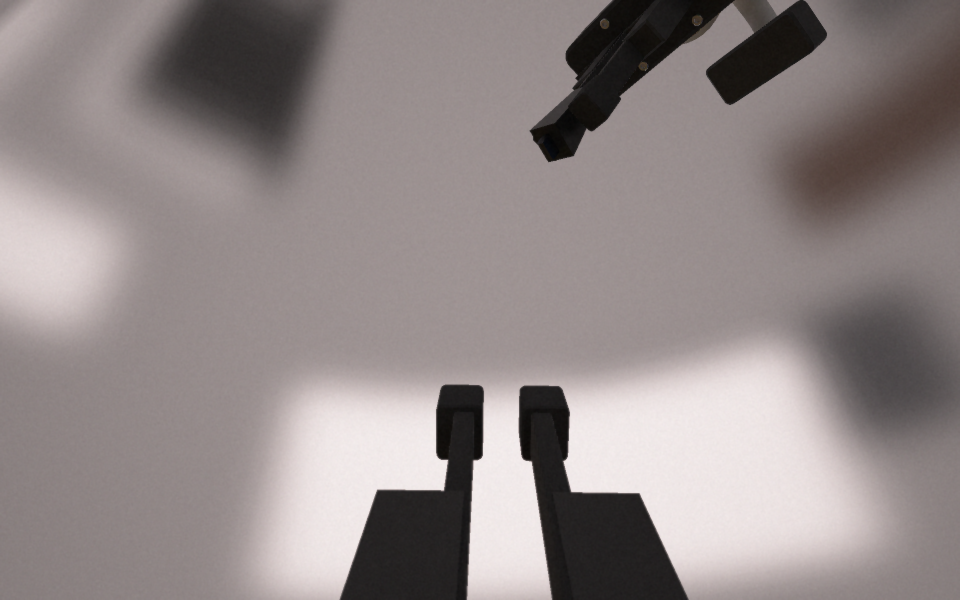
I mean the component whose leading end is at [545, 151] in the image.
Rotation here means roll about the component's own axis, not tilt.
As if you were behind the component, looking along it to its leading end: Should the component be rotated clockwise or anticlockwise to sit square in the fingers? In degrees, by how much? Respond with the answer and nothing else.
19 deg clockwise
